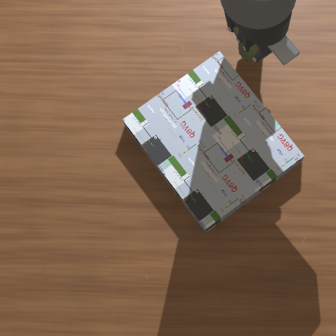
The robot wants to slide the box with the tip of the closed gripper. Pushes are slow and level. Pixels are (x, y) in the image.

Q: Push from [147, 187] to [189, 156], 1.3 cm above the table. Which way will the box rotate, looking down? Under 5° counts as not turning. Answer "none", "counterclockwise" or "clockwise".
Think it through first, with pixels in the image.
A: In the image, it goes mostly right.
The center of mass is at [212, 140].
The push's line passes through the center of mass.
Pushing right, through the center of mass, slides it with almost no turn.
Answer: none
